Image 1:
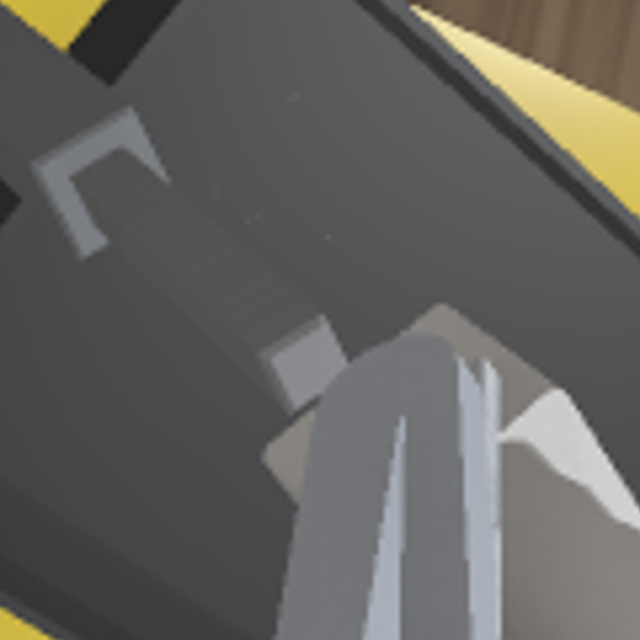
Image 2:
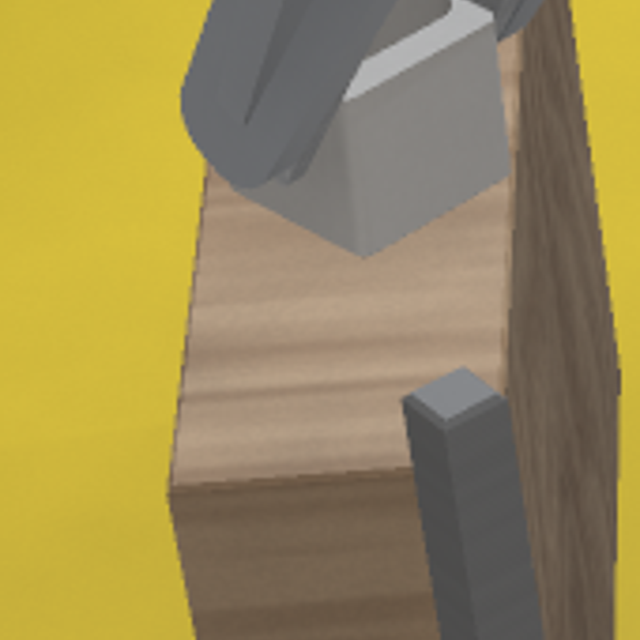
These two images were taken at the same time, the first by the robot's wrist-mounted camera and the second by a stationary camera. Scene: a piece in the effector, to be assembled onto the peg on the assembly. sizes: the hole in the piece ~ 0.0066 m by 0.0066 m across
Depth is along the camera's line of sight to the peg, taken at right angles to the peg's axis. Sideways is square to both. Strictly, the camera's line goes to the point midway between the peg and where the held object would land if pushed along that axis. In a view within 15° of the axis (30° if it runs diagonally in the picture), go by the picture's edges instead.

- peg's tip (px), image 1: [308, 366]
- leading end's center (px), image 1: [406, 452]
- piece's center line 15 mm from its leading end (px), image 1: [516, 550]
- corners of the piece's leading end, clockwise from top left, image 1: [255, 452], [442, 295], [545, 452], [372, 600]
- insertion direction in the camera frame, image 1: [-0.48, -0.27, 0.84]
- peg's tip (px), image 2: [453, 393]
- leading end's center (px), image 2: [371, 181]
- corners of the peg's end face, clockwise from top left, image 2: [410, 392], [461, 367], [496, 393], [445, 419]
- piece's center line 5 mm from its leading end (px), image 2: [365, 129]
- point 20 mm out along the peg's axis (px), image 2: [422, 199]
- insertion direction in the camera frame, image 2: [-0.01, 0.79, 0.61]
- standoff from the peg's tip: 25.3 mm
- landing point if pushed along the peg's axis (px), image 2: [412, 429]
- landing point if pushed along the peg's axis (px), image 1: [264, 326]
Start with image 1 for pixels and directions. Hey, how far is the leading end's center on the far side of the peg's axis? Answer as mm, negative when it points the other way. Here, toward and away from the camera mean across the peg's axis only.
-5.5
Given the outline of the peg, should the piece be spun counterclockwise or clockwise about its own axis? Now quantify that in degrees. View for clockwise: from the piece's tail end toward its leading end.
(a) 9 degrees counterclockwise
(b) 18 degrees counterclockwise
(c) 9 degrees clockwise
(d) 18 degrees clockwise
c
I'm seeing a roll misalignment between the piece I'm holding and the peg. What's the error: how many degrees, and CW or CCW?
9° CCW
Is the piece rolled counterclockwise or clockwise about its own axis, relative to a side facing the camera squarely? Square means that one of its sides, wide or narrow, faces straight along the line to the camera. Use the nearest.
clockwise
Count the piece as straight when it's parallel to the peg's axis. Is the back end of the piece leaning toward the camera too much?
No
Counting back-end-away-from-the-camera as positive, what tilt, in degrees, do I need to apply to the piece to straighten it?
-2 degrees
